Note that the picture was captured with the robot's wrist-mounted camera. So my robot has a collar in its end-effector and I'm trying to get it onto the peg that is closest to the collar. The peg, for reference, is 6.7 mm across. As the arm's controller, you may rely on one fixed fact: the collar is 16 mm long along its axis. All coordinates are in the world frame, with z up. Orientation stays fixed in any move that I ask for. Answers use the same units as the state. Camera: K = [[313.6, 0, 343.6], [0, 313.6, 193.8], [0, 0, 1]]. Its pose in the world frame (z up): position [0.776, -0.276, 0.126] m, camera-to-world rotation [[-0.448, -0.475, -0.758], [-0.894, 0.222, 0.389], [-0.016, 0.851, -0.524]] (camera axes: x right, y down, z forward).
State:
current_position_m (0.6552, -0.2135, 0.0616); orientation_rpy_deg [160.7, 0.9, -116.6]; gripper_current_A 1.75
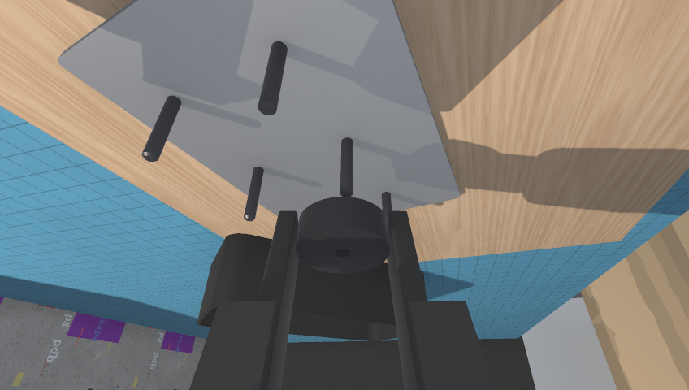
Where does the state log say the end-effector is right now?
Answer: (0.6552, -0.2135, 0.0616)
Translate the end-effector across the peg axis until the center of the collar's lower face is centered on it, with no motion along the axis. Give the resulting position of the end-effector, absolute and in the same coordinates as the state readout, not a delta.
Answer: (0.6521, -0.2135, 0.0616)
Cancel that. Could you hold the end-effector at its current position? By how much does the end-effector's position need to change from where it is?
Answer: (0.0000, 0.0000, 0.0000)
